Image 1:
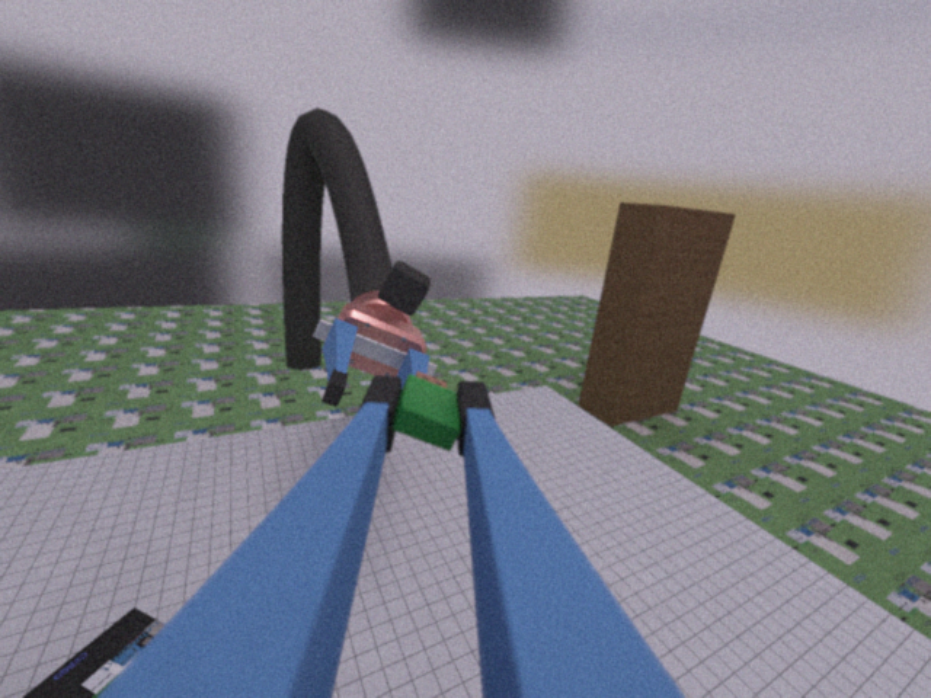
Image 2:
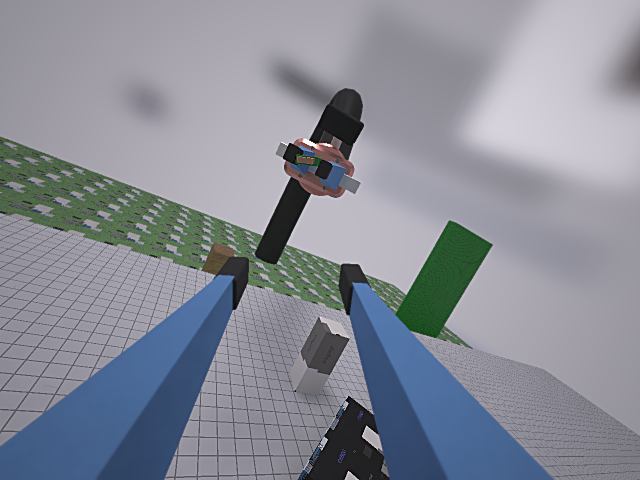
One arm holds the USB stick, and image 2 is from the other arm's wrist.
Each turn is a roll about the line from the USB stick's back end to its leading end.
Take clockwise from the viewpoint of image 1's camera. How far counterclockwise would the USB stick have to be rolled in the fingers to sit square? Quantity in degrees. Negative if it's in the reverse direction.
19
